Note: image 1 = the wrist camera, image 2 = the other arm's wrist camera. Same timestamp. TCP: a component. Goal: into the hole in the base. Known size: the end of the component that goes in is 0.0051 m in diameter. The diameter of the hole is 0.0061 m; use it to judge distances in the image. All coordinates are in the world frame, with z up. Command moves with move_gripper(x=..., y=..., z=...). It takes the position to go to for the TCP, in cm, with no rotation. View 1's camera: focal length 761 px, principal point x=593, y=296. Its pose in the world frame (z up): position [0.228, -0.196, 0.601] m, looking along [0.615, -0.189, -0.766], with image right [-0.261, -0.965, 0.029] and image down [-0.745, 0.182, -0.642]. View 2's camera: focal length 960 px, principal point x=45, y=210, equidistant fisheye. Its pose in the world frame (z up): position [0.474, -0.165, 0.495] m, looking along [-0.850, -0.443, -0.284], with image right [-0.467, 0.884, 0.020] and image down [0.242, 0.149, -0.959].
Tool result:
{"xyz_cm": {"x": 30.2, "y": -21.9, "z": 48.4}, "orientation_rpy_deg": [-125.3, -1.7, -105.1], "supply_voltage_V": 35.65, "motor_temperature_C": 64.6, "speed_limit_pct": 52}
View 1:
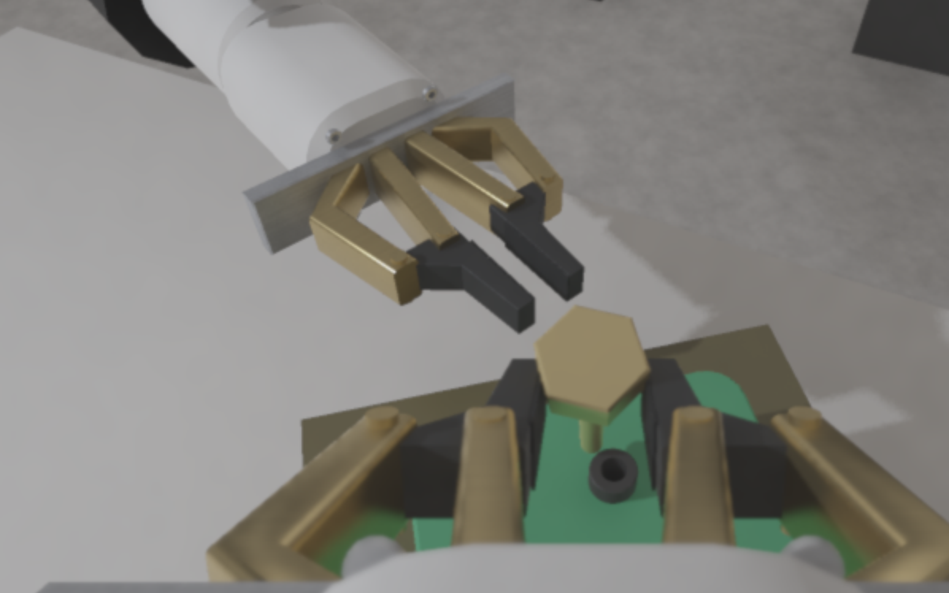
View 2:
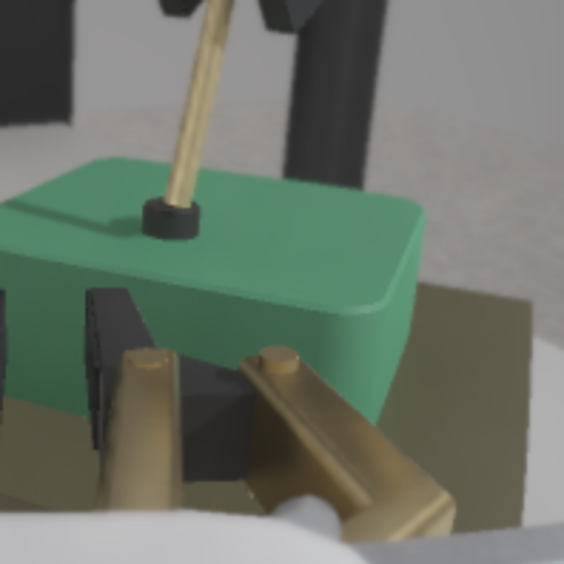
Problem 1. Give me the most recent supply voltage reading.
35.65 V
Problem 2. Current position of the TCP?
{"x": 30.2, "y": -21.9, "z": 48.4}
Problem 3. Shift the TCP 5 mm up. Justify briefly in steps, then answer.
Now at {"x": 30.2, "y": -21.9, "z": 48.4}
Move by {"x": 0.0, "y": 0.0, "z": 0.5}
x: 30.2 + 0.0 = 30.2
y: -21.9 + 0.0 = -21.9
z: 48.4 + 0.5 = 48.9
So: move_gripper(x=30.2, y=-21.9, z=48.9)
